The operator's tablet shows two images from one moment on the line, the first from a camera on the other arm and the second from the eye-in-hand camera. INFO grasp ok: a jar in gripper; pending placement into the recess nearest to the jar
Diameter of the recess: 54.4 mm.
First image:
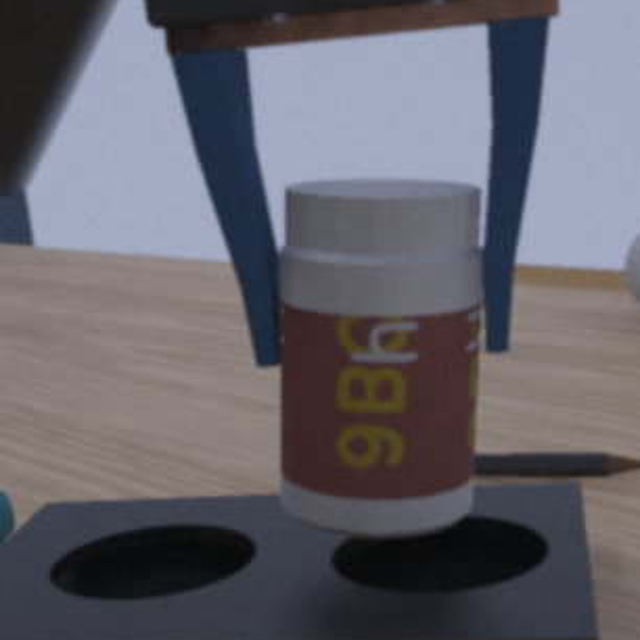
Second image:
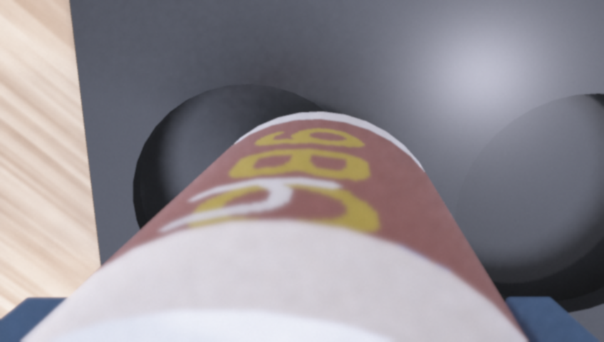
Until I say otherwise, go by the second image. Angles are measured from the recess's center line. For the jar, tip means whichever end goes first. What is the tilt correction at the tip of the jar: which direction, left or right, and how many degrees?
Left, 5°
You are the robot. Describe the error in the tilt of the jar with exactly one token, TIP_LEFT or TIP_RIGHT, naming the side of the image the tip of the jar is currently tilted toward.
TIP_RIGHT
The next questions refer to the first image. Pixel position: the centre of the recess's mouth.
[438, 551]
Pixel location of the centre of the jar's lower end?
[375, 506]
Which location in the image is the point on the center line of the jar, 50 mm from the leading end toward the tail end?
[380, 307]
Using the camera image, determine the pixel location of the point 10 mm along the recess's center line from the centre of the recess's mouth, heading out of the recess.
[436, 513]
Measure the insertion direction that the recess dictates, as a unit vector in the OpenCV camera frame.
[0.09, 0.94, 0.32]
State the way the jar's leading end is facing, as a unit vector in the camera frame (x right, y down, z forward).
[0.00, 0.94, 0.34]
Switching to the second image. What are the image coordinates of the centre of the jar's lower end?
[318, 226]
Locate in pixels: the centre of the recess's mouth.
[251, 204]
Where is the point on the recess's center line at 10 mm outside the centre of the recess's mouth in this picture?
[246, 221]
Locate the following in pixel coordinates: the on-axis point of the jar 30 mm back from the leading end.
[305, 315]
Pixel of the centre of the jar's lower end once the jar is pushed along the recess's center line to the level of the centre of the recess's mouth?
[316, 204]
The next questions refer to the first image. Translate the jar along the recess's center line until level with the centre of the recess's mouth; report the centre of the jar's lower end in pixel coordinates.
[379, 553]
